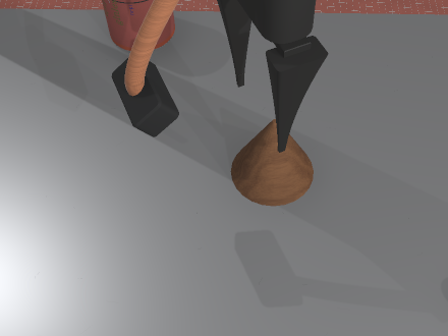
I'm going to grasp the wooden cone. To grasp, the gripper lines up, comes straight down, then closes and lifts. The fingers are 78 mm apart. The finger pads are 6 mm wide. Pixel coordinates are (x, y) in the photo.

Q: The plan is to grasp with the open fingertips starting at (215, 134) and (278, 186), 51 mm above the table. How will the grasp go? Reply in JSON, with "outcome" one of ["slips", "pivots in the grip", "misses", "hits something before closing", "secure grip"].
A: {"outcome": "misses"}
